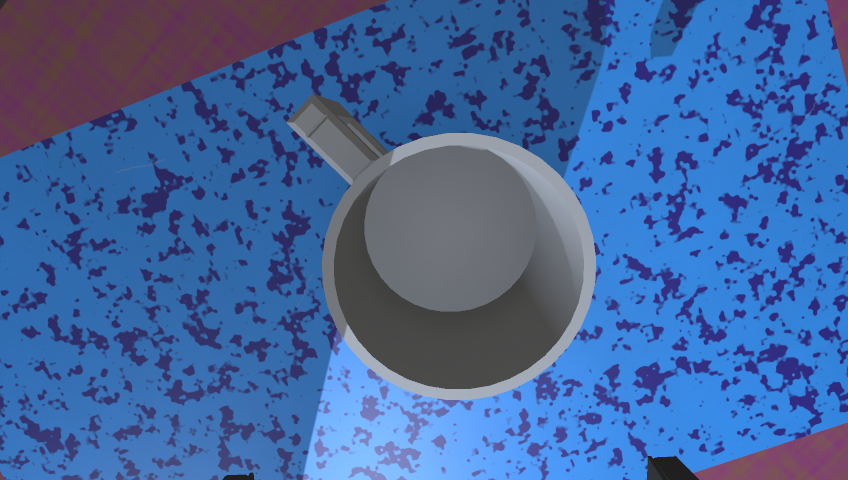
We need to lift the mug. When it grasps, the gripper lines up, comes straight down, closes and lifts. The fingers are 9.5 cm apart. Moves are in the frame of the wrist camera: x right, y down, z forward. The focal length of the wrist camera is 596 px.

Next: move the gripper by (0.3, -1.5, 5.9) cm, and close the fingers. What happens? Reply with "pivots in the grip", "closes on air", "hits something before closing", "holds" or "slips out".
slips out

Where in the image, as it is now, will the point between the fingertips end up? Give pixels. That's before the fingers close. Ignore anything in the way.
(450, 366)

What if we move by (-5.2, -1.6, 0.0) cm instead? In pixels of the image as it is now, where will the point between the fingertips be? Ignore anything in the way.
(235, 413)
